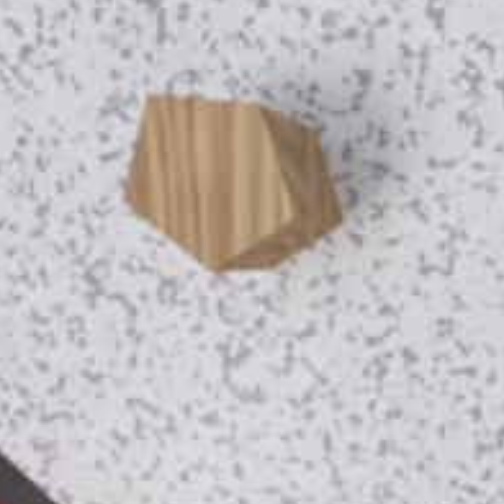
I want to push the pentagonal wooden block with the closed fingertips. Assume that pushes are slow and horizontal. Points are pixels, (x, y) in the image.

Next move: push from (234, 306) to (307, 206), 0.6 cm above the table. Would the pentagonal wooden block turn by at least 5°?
Yes
